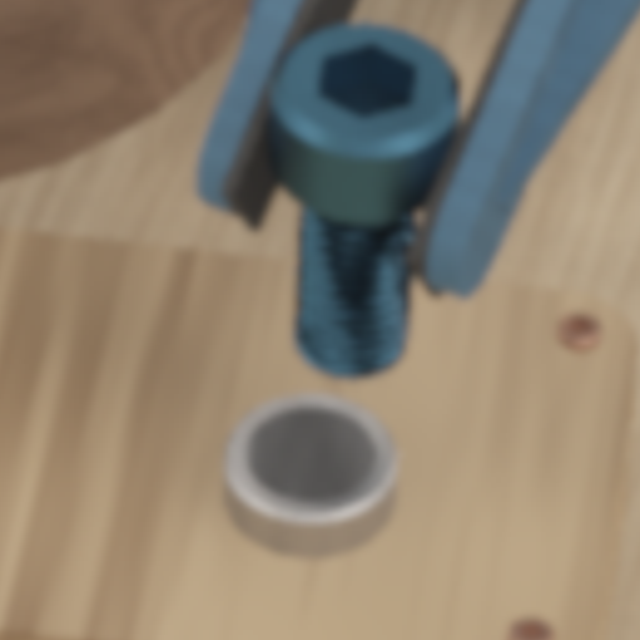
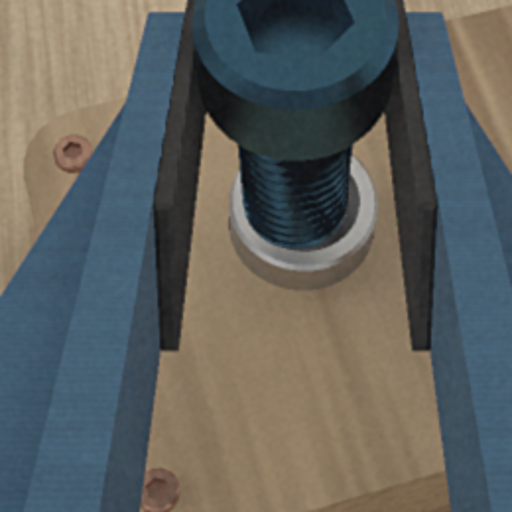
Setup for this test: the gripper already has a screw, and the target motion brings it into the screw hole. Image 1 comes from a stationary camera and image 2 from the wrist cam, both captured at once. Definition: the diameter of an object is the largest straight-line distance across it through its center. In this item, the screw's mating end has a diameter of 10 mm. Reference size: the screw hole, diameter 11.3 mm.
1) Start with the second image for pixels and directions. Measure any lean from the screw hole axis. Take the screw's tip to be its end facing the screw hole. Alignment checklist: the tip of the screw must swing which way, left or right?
left

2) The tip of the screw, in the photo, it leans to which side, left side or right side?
right

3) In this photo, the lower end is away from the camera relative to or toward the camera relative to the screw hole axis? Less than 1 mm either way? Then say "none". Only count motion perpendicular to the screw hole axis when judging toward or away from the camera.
toward

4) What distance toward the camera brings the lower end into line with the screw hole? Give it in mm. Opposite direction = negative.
-5

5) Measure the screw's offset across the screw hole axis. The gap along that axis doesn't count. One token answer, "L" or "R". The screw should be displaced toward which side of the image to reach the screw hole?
R

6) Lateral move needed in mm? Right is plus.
1 mm

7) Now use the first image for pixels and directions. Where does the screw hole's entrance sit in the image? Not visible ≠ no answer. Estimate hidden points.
(310, 453)

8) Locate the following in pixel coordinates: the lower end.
(350, 341)

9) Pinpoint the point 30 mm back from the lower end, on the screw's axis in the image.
(366, 89)

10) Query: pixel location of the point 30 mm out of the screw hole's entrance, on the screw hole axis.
(314, 205)

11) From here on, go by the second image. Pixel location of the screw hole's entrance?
(303, 199)

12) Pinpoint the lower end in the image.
(295, 203)

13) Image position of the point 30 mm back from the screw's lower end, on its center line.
(295, 20)

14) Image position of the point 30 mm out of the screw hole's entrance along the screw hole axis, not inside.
(317, 35)

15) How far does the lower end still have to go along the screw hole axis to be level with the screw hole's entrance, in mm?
10 mm

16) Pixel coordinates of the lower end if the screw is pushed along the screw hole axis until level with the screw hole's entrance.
(292, 247)

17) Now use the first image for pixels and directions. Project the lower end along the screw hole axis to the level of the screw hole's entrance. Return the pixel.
(348, 418)

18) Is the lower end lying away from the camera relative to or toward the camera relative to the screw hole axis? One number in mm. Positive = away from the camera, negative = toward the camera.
+4

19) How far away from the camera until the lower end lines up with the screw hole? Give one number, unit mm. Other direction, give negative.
-4

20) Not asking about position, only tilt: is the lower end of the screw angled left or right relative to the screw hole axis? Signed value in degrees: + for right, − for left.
-2
